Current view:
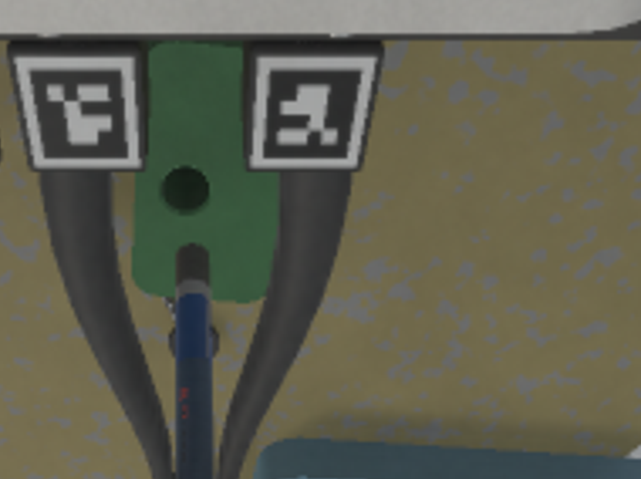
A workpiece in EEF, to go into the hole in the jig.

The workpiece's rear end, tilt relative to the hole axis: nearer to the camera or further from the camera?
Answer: further
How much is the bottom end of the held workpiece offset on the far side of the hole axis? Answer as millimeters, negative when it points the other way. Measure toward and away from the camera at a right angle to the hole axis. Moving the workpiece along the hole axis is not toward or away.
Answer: +4
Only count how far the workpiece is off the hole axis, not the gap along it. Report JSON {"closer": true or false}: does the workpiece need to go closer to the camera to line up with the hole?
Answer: {"closer": true}
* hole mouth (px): (185, 191)
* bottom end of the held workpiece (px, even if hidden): (192, 254)
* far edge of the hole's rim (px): (185, 213)
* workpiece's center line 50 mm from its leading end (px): (194, 390)
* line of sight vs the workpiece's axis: 44°
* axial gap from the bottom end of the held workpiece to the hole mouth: 24 mm
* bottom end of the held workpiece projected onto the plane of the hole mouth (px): (192, 203)
